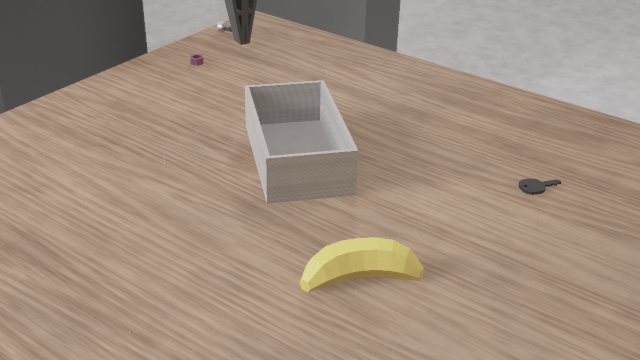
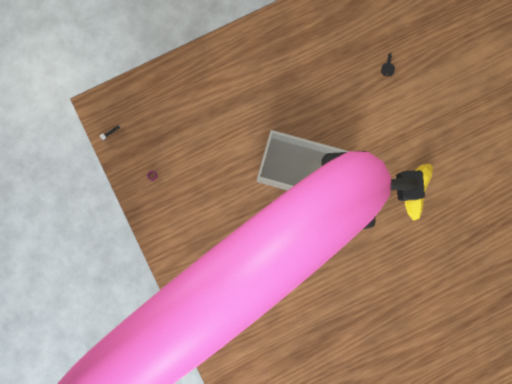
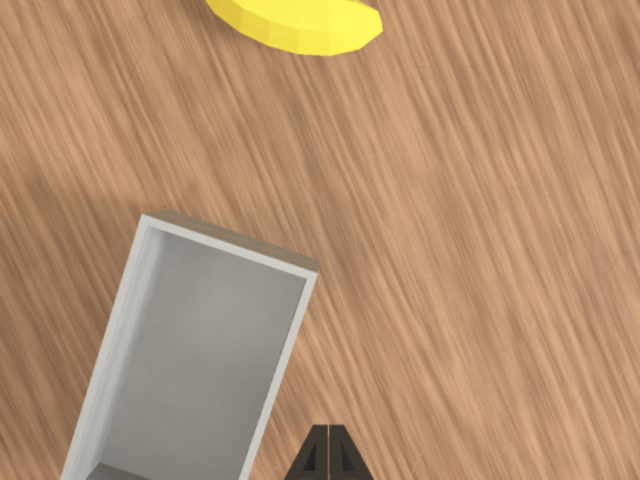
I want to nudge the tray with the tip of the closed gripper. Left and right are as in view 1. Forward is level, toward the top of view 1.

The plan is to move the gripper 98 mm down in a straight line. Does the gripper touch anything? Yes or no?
No
